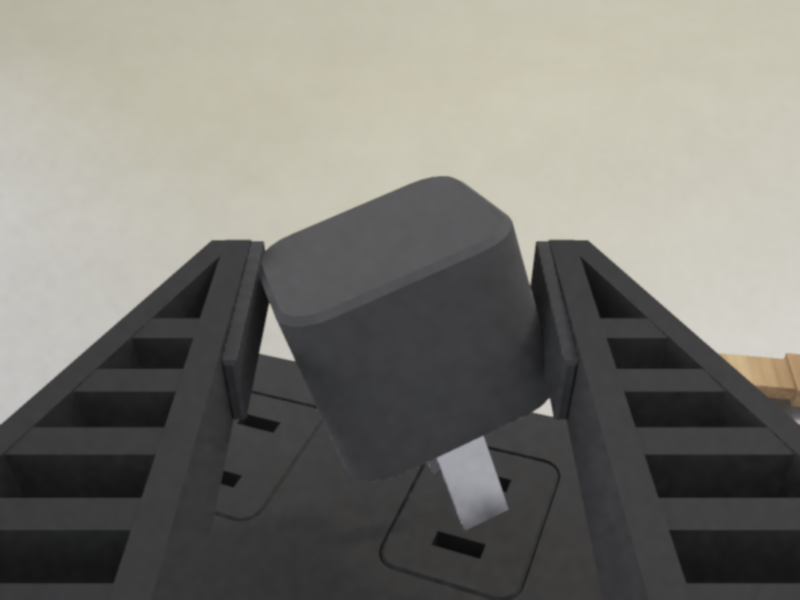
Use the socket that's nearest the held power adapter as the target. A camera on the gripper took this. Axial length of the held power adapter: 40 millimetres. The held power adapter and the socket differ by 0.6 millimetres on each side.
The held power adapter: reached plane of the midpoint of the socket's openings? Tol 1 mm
No
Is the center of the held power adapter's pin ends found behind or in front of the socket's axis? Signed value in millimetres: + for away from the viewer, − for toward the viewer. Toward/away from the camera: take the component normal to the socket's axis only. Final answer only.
-5.1
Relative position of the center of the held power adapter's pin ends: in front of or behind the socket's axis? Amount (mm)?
5.1 mm in front
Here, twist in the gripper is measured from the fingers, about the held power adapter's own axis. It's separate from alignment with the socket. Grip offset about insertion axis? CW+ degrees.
-17.7°
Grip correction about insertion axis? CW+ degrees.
+17.7°
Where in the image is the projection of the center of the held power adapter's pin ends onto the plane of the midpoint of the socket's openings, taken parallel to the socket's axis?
(471, 539)
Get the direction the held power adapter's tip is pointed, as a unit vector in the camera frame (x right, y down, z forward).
[0.30, 0.83, 0.47]
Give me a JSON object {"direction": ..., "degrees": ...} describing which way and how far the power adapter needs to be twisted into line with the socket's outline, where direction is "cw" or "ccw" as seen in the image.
{"direction": "cw", "degrees": 41.9}
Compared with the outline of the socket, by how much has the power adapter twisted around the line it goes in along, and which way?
Anticlockwise, 41.9°.
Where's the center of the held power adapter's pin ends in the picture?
(467, 489)
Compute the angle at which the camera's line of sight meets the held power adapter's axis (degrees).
47.8
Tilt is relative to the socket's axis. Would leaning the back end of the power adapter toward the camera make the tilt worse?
No
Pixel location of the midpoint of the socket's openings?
(472, 511)
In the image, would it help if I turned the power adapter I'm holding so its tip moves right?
No
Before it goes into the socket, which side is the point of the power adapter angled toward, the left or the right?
It's angled toward the right.
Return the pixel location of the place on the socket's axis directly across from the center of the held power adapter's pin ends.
(469, 461)
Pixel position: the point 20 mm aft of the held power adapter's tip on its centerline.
(425, 375)
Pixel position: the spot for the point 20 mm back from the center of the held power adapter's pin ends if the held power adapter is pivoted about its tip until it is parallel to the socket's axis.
(460, 380)
